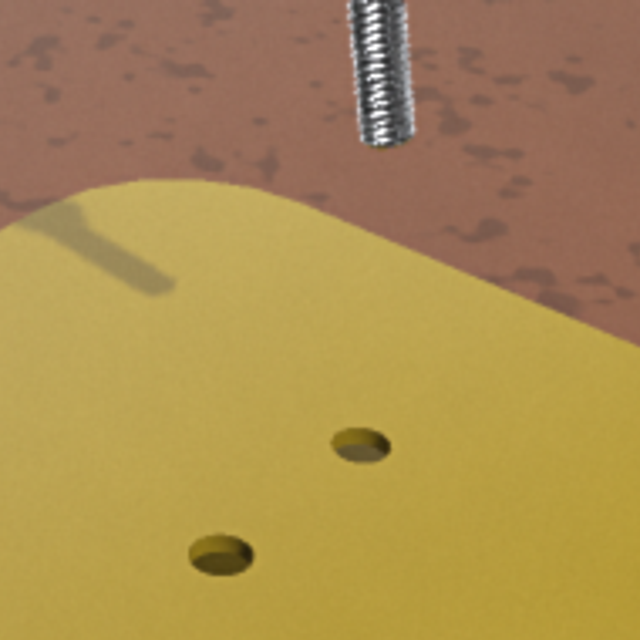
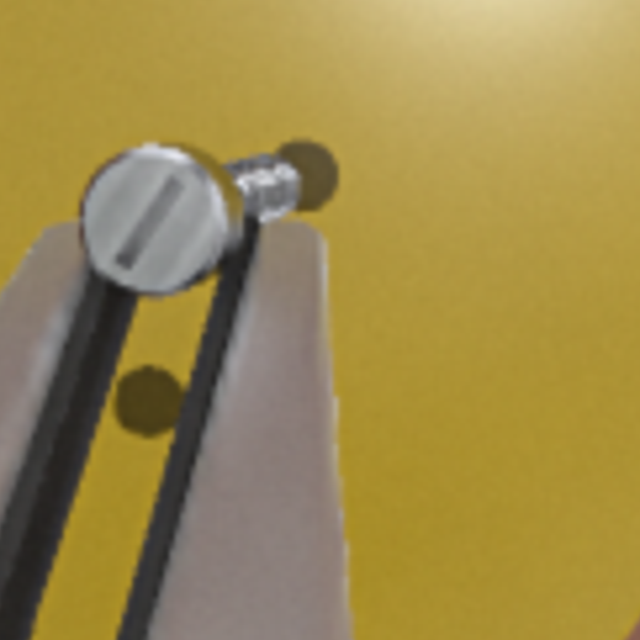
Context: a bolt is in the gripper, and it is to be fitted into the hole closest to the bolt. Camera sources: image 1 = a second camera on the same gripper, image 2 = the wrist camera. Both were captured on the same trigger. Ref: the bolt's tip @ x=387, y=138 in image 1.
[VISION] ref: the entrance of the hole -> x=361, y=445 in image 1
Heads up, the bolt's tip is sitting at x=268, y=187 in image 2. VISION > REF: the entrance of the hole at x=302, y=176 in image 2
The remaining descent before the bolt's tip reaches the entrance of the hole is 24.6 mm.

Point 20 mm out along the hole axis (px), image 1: x=384, y=214
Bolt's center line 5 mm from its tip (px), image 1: x=381, y=66
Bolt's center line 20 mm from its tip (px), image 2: x=164, y=218
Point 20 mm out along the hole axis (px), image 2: x=278, y=215
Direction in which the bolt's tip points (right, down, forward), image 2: [0.09, -0.06, 0.99]
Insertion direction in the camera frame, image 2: [-0.08, -0.10, 0.99]
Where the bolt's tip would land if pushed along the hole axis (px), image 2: x=299, y=143
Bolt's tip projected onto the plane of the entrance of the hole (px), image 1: x=359, y=429

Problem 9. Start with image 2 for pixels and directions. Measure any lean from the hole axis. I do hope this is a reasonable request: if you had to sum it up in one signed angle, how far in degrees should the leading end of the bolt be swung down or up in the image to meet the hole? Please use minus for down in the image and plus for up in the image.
+2.4°

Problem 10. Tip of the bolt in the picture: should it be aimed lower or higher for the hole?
higher

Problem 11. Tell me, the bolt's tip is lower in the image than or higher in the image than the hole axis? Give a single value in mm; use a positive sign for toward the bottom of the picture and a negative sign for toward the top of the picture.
-2.2

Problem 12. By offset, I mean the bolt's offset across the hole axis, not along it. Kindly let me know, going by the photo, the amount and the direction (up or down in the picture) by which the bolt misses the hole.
Up, 2.2 mm

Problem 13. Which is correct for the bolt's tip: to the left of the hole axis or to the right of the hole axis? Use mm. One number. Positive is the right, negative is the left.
-0.1
